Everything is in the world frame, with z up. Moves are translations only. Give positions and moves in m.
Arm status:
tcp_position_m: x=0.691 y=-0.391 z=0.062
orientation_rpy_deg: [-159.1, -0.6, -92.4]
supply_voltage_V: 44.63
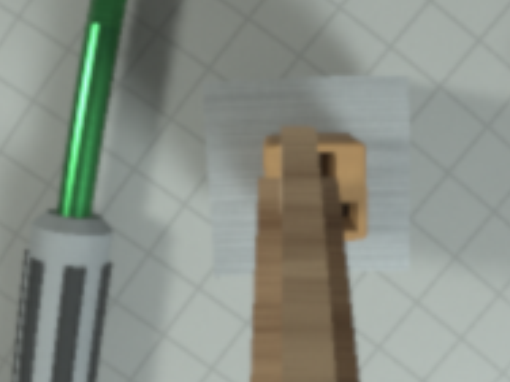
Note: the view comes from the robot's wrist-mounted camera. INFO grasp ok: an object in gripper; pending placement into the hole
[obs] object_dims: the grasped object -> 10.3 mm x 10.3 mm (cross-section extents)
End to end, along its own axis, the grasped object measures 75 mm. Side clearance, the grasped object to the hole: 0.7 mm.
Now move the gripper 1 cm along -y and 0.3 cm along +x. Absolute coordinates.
x=0.694 y=-0.401 z=0.062
